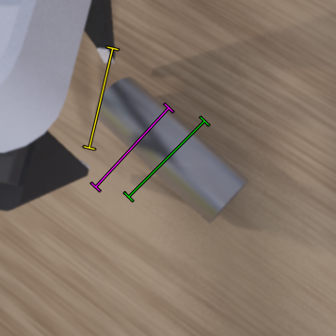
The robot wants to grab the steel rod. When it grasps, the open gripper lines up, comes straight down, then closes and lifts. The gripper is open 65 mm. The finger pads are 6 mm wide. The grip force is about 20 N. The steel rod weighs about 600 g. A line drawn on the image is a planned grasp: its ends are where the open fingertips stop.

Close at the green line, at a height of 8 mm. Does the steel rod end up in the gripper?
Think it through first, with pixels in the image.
Open fingertips: [128, 196] and [204, 121]
Way in: clear.
The fingers overlap it by 25 mm from their tips.
Width at the pads: 32 mm
Once gripped, the pads press on it head-on.
Weight: about 600 g
Center of mass: [171, 149], 0 mm horizontally from the middle of where it's gripped
The pads can hold that.
Answer: Yes.
